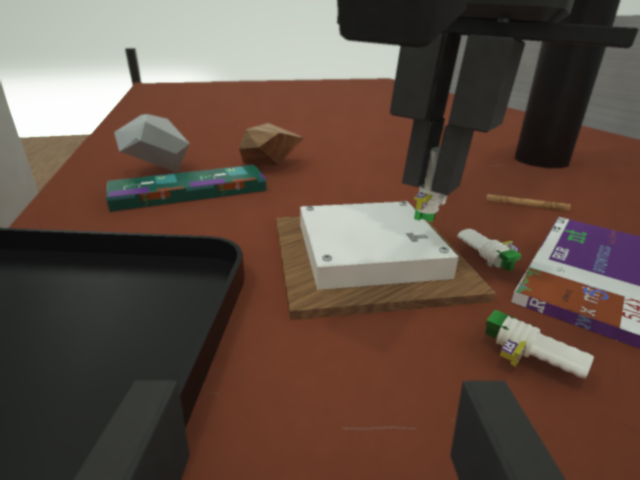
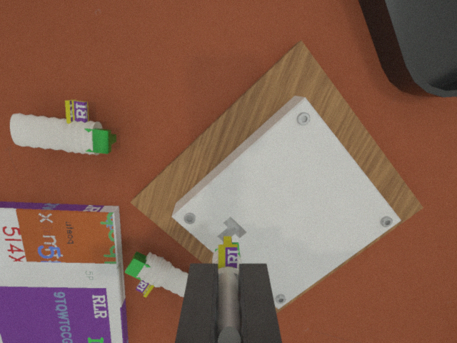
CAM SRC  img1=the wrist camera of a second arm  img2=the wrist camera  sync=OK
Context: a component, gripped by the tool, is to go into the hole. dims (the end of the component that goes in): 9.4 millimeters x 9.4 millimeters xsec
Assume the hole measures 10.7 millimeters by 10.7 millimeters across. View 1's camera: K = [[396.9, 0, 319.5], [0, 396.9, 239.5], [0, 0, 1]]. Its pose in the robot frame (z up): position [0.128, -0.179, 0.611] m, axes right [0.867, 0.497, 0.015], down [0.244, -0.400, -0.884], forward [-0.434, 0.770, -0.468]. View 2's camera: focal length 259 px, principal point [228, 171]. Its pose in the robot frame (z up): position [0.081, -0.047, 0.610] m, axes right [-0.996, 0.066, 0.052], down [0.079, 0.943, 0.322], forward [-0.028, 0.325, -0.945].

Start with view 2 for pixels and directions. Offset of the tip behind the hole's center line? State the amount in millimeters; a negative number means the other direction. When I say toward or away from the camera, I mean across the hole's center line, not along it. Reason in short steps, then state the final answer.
View 2: tip at [226, 251], hole at [229, 232]
View 1: tip at [425, 218], hole at [417, 236]
Let g be the gap along the axis, d the offset away from view 2's camera, and s the offset to the right in view 2
s ≈ -1.9 mm
In view 2 it looks 7.5 mm out along the axis: 0.53 g + 0.85 d + 0.01 s = 7.5
In view 1 it looks 10.0 mm out along the axis: 0.9 g + 0.43 d + 0.1 s = 10.0
Solving: g = 10.1 mm, d = 2.5 mm
Answer: 2.5
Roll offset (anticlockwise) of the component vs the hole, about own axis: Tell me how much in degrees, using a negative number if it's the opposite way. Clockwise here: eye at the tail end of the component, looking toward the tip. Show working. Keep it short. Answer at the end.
Across its tip, its midline runs from [215, 251] to [238, 251]
Matched to the hole, that would run from [218, 258] to [235, 245]
So it's rolled about 43° clockwise
Answer: -43
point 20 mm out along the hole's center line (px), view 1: [422, 202]
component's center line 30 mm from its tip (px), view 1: [435, 164]
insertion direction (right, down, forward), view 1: [-0.01, 0.88, 0.47]
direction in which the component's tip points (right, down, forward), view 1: [-0.05, 0.89, 0.46]
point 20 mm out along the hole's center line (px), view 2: [232, 262]
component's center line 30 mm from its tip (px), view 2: [228, 317]
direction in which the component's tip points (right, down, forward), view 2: [-0.02, -0.35, 0.94]
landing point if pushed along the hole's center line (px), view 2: [225, 237]
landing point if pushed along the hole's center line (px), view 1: [422, 235]
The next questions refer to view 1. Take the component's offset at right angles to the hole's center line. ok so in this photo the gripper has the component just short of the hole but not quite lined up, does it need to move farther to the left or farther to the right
farther to the left
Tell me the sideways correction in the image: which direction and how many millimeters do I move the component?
Left, 2.4 mm
